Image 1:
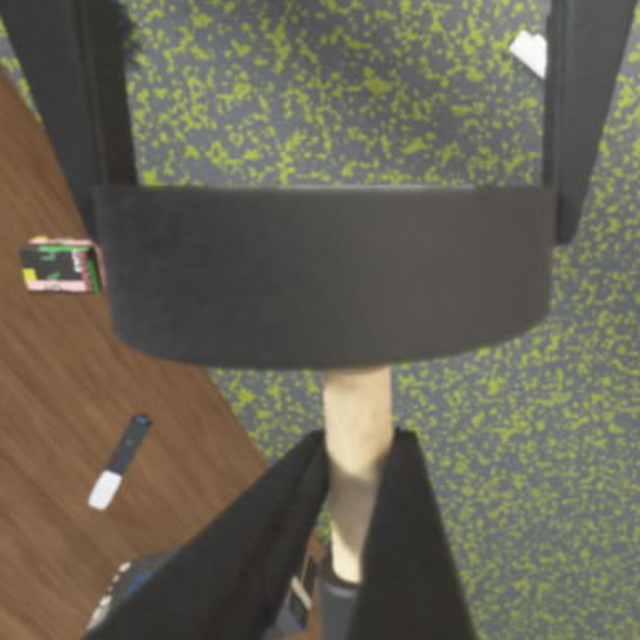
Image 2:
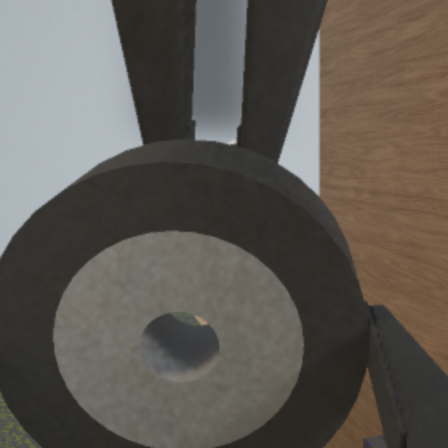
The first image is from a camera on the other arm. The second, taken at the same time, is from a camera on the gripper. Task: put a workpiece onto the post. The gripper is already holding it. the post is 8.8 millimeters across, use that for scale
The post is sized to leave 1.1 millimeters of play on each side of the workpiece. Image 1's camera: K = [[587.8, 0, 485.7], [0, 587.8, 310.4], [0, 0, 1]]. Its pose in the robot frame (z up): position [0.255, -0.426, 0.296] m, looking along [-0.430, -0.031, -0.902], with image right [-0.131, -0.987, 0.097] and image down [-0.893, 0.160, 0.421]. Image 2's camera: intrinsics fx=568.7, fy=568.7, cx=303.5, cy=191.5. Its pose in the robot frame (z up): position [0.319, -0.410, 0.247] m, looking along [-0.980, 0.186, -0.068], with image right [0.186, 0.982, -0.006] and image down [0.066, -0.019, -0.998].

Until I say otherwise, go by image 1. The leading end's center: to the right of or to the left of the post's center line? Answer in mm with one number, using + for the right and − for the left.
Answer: -1

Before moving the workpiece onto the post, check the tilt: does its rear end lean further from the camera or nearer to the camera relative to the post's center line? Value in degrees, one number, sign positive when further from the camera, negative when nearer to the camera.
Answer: 0.0

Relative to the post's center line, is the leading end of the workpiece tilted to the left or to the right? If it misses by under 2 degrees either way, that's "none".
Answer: none
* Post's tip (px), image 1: (356, 365)
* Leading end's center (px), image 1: (348, 309)
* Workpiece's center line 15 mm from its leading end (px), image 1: (343, 193)
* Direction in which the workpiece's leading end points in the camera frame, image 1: [0.00, 0.98, 0.22]
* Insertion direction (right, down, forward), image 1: [0.00, 0.98, 0.22]
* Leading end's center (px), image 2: (196, 295)
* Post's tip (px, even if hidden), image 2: (200, 277)
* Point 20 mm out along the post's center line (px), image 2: (180, 336)
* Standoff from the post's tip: 8 mm
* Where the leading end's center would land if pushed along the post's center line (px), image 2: (203, 275)
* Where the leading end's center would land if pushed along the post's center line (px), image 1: (351, 366)
